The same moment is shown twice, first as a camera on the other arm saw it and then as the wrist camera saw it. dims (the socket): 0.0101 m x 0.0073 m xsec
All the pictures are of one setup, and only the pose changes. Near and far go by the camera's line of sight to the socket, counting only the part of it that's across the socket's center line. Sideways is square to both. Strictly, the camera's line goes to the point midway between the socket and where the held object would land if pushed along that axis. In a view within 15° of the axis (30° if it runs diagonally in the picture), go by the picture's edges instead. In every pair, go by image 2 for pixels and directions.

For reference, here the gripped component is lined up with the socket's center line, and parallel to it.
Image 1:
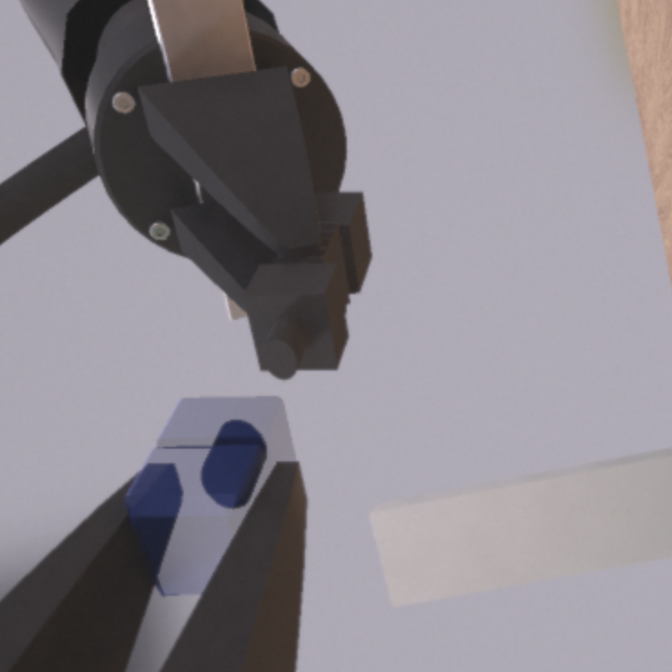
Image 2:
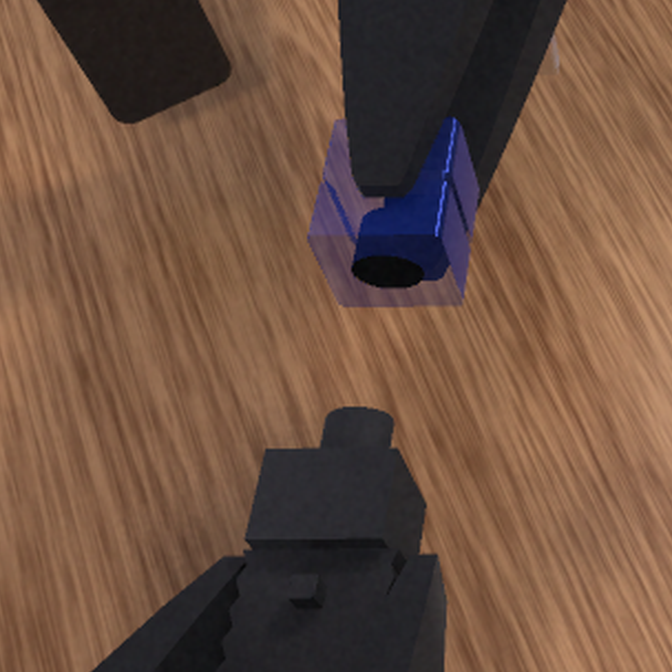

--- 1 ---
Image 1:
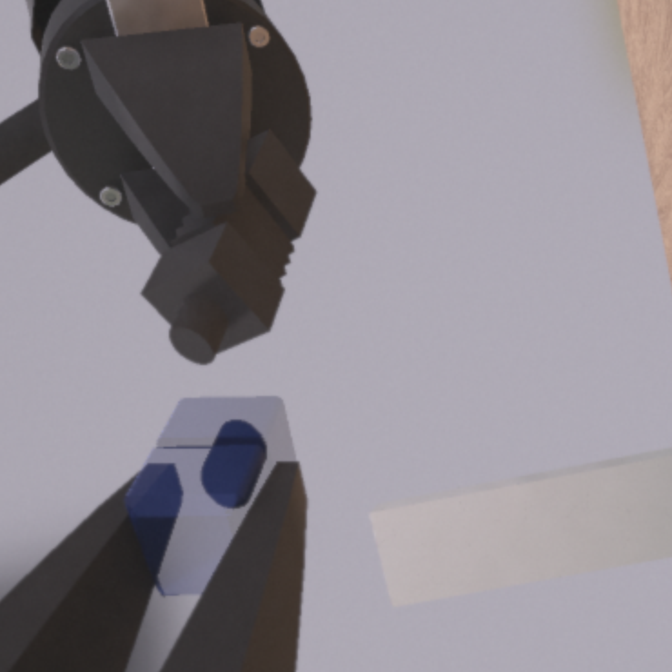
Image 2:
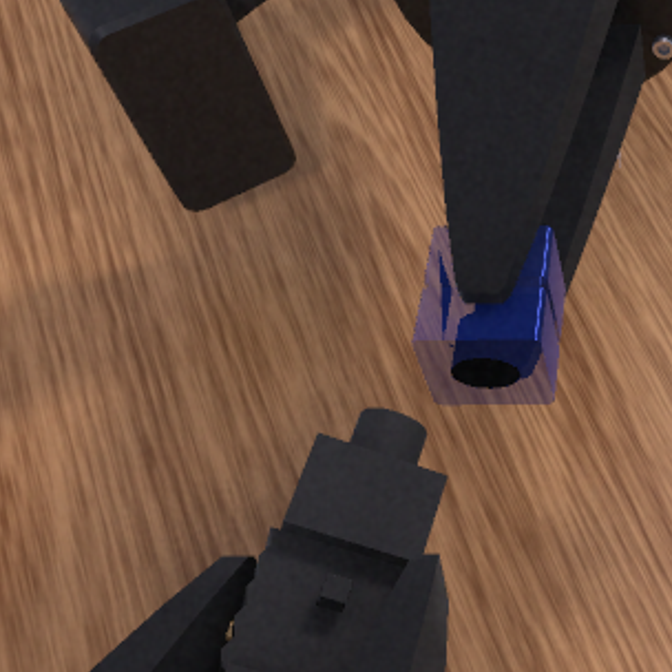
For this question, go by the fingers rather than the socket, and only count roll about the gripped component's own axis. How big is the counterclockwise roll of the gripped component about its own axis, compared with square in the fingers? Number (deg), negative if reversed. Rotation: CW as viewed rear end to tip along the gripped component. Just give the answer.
-25
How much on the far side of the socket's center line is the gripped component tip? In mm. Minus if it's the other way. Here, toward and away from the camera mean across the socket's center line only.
-8.2
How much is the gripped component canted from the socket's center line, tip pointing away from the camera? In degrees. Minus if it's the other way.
-3
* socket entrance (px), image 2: (485, 373)
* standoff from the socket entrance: 16.5 mm

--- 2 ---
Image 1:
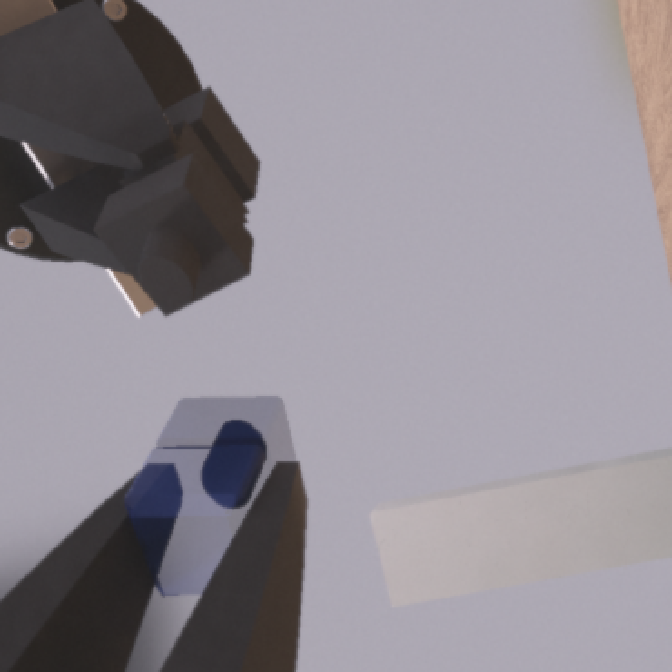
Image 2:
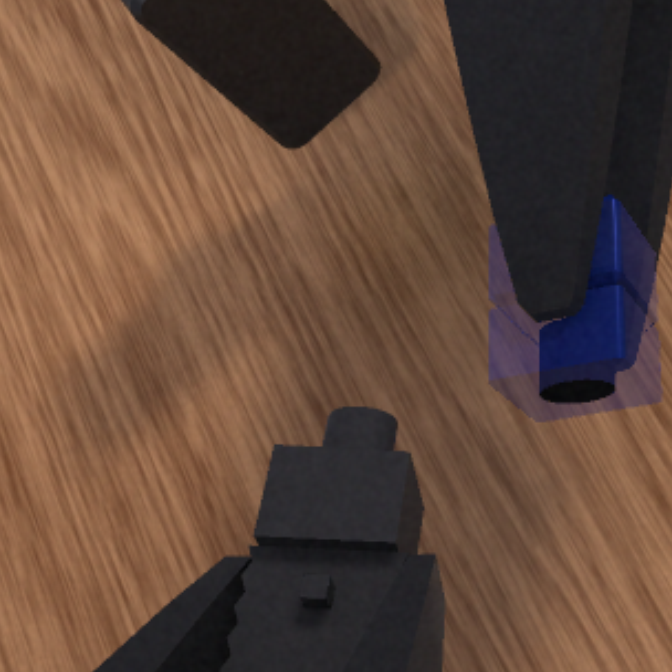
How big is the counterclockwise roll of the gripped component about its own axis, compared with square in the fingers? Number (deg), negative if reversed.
-7
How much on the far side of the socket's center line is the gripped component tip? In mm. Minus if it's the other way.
+8.7
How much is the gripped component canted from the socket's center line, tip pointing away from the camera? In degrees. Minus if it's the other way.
+10
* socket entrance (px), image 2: (577, 391)
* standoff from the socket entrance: 0.8 mm

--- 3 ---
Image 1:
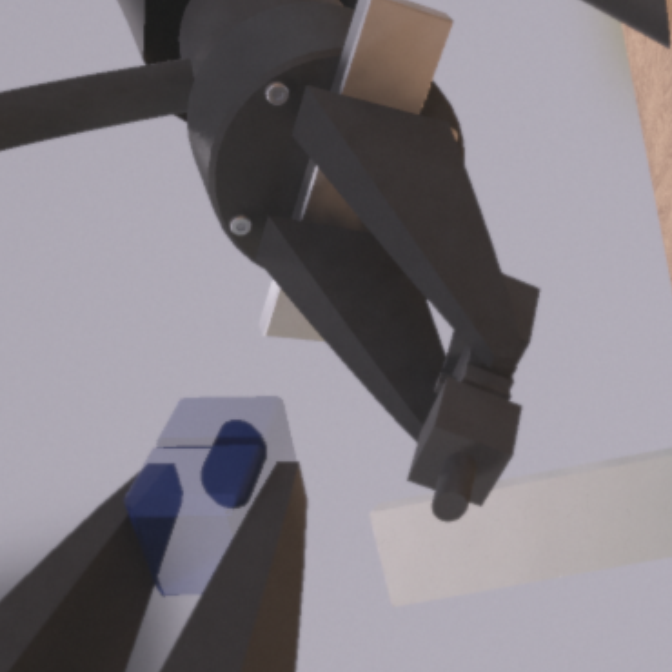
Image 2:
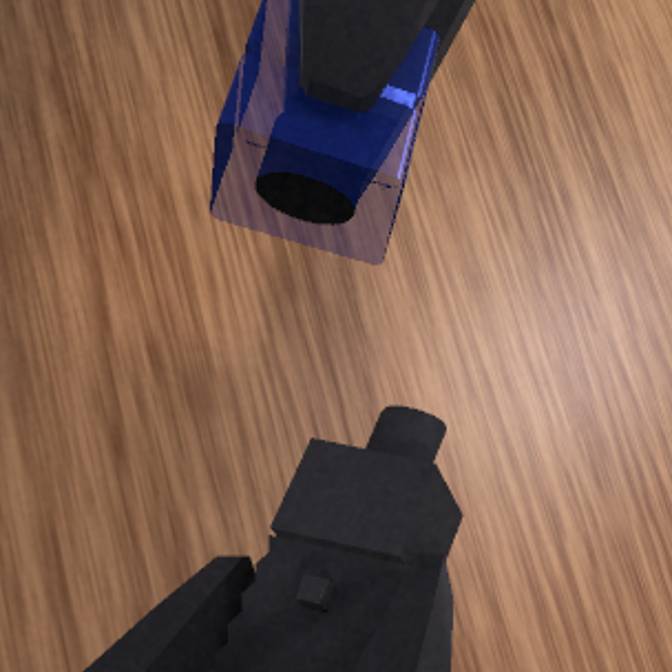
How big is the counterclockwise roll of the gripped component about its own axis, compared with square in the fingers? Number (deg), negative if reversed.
0
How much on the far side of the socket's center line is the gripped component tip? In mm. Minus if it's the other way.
+30.1
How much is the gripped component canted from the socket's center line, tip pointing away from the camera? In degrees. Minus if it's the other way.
-6
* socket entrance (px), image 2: (305, 199)
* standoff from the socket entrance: 5.4 mm

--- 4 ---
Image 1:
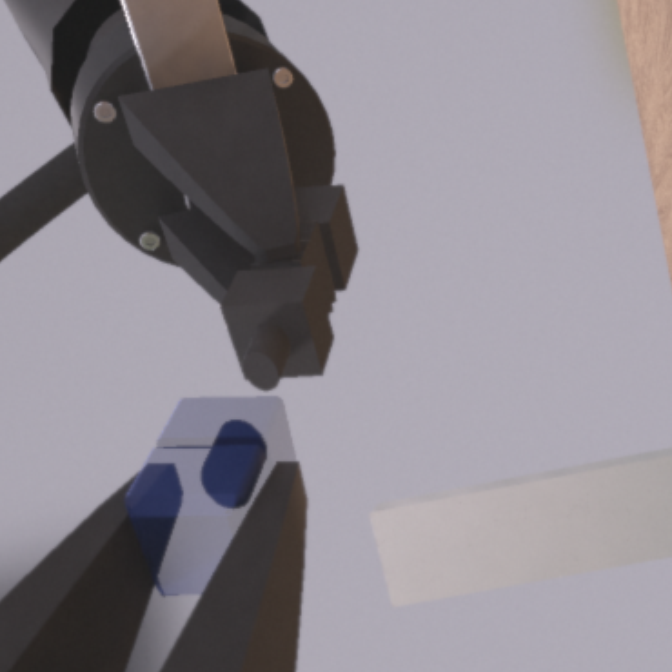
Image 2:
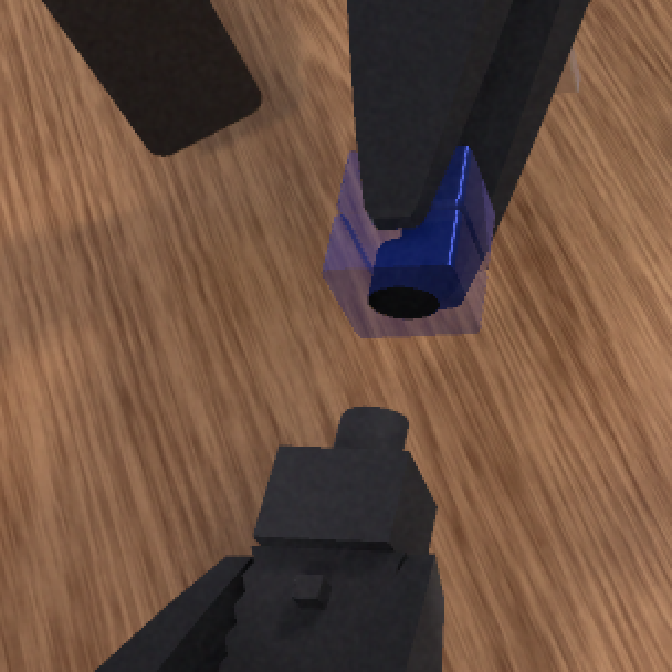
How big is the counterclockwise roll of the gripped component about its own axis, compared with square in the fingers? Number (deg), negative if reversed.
0
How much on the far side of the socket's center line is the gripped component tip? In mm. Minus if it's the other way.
-2.3
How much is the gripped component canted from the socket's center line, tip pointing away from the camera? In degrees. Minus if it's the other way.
-1
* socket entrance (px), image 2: (403, 303)
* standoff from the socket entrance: 20.8 mm
